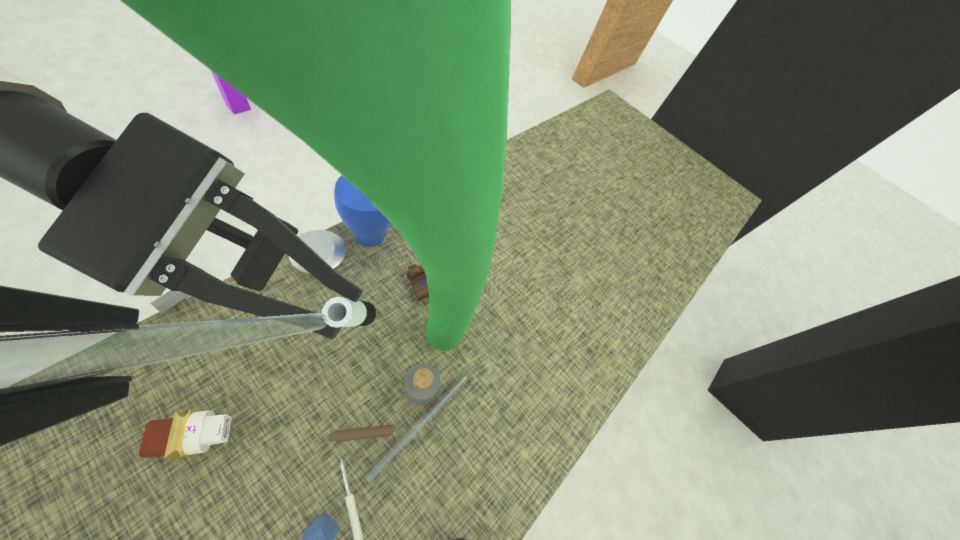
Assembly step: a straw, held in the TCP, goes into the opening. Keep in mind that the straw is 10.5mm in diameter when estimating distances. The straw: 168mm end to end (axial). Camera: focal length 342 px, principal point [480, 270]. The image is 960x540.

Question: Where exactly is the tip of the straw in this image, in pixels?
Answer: [318, 321]
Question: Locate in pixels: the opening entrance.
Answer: [337, 312]
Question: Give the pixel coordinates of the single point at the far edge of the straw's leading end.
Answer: [310, 321]
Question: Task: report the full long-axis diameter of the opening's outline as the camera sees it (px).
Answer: 19 px
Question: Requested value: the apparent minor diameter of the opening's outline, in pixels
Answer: 18 px
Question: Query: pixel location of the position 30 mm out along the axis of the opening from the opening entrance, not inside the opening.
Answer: [316, 310]
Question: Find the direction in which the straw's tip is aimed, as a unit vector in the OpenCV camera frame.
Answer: [-0.11, 0.10, 0.99]
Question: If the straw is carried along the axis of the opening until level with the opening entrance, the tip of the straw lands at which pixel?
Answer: [327, 321]
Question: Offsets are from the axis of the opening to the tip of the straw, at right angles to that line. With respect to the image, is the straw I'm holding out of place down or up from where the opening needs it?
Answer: down
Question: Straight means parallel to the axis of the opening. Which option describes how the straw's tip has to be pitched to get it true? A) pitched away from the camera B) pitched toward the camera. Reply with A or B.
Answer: B
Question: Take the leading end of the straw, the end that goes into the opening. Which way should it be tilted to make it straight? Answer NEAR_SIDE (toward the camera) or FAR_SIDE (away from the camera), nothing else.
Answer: NEAR_SIDE
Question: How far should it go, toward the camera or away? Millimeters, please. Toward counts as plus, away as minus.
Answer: +6.1 mm
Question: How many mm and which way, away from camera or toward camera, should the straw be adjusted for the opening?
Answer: 6.1 mm toward the camera.
